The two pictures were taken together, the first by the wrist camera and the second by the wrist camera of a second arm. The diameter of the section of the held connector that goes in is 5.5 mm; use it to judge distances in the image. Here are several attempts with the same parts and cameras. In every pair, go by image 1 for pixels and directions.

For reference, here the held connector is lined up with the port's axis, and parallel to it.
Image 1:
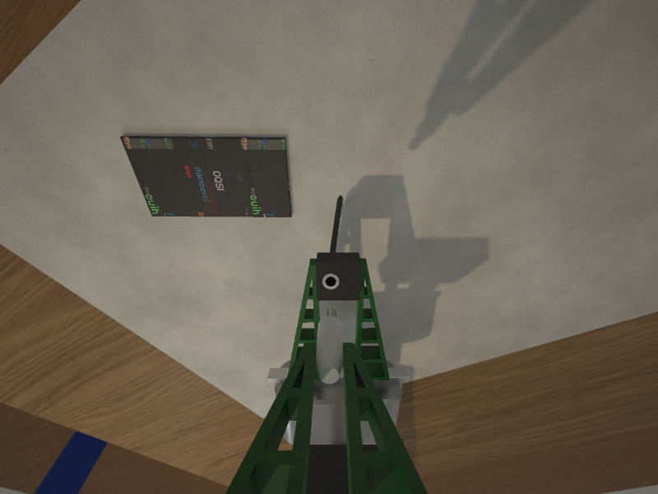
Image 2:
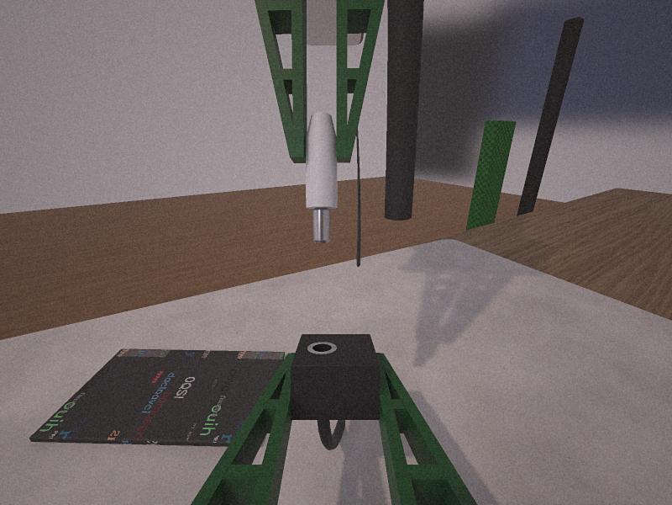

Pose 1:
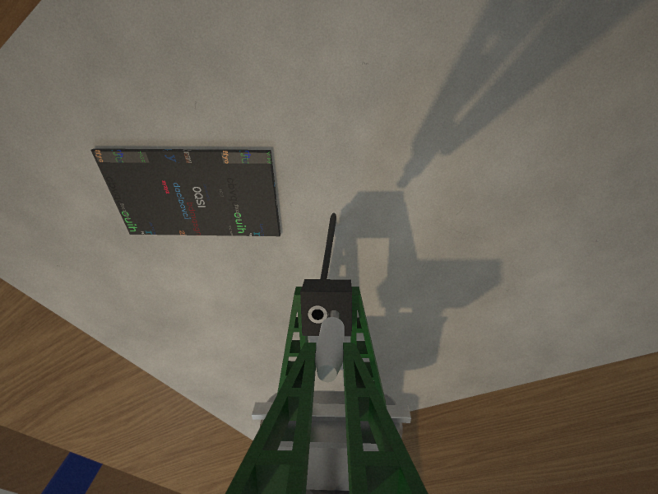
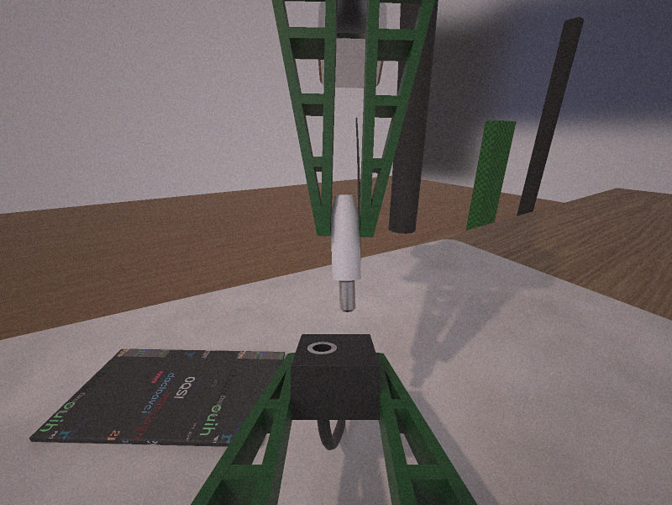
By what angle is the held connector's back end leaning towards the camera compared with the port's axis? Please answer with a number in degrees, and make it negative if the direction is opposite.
1

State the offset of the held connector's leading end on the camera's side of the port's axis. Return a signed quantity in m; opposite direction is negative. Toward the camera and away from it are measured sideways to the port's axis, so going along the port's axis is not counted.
0.007

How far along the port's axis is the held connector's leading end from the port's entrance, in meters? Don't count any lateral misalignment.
0.011 m

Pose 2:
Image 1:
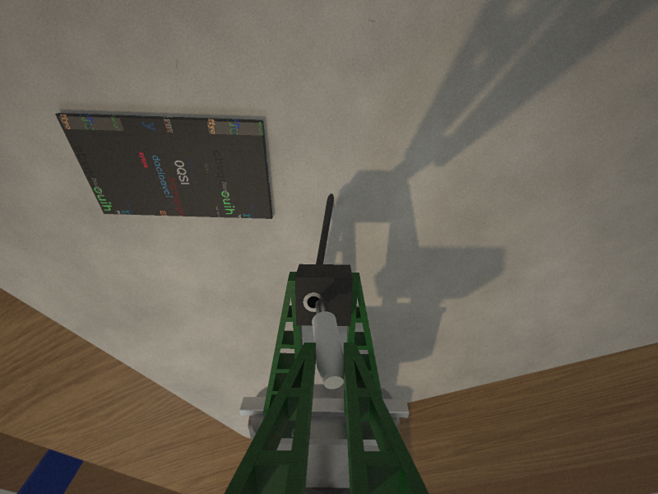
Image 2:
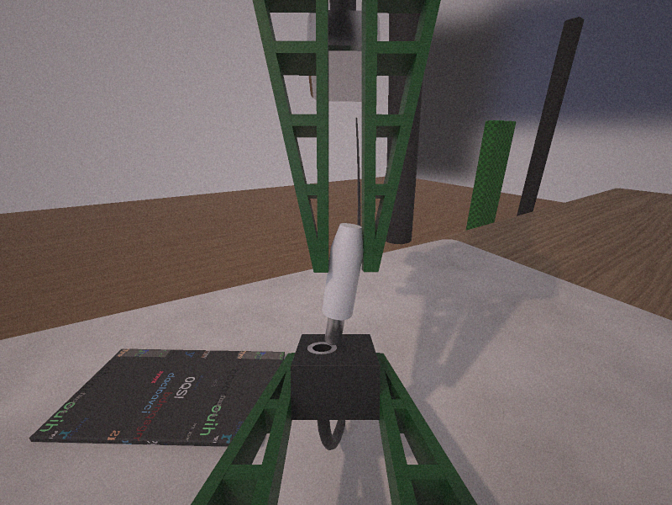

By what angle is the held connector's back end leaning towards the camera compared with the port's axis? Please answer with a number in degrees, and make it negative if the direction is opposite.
-11

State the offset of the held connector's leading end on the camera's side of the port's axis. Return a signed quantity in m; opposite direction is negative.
0.001

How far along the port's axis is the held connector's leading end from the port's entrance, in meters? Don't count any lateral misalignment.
0.002 m

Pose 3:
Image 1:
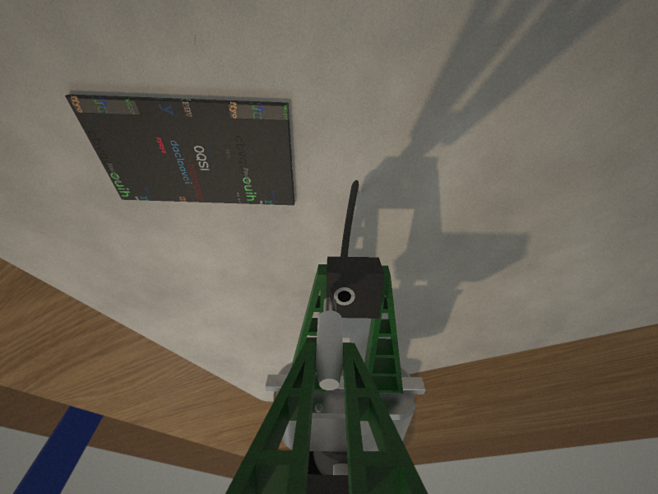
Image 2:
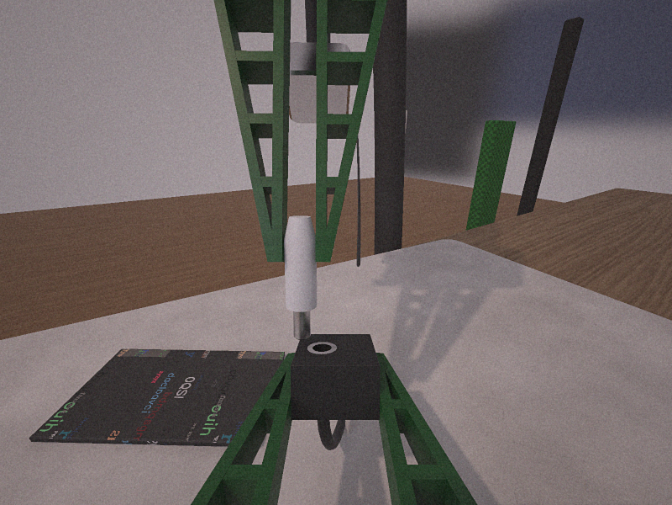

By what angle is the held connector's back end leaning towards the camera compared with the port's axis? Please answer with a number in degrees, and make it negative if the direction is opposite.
-8

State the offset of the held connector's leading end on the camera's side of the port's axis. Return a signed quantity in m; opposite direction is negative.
0.000

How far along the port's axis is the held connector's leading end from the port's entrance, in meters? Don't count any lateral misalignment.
0.003 m

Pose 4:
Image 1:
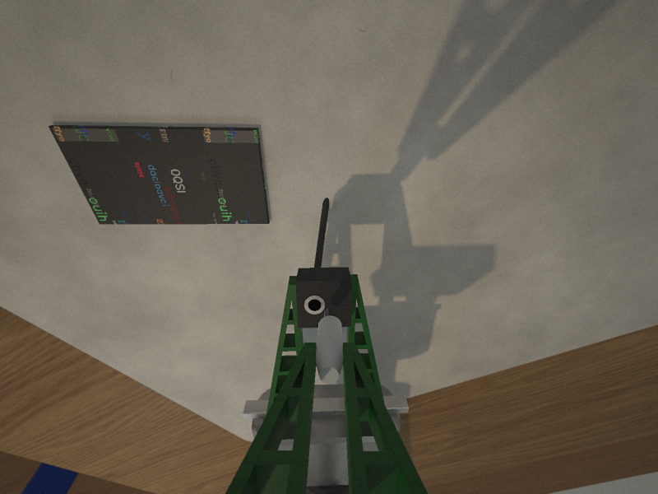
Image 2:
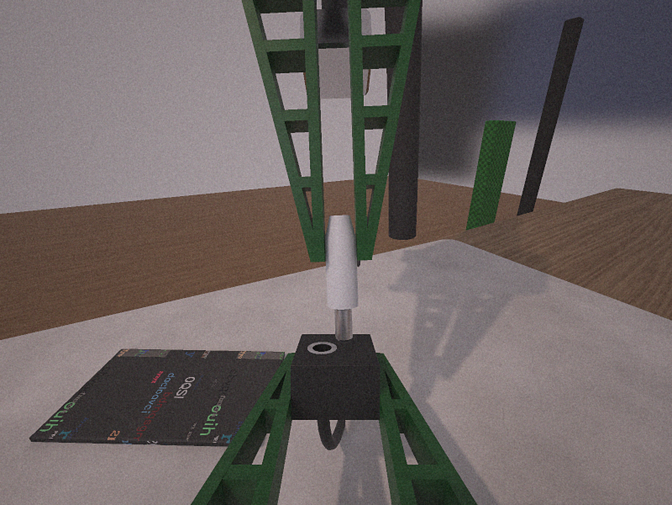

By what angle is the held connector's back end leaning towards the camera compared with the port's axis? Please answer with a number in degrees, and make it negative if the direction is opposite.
0

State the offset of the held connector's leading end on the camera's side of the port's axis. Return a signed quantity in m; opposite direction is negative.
-0.002

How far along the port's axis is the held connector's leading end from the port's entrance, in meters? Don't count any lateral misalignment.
0.004 m

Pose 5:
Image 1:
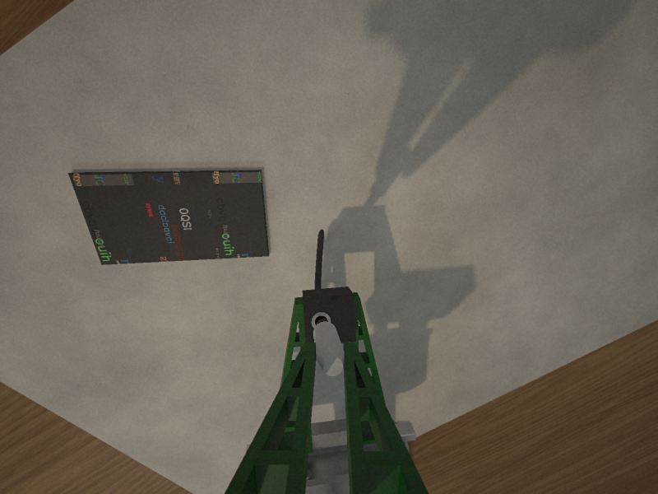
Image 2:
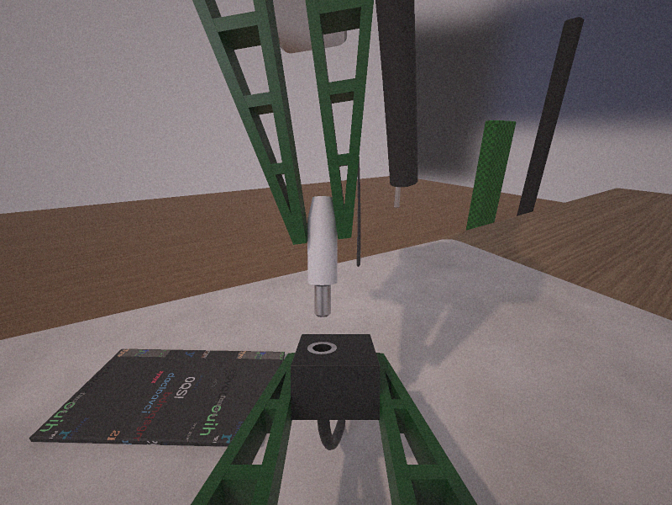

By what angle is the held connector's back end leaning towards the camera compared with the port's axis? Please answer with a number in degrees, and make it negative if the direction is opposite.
1

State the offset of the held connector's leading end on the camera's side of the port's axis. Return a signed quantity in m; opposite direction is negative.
0.003

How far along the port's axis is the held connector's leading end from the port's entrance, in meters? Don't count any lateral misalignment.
0.010 m
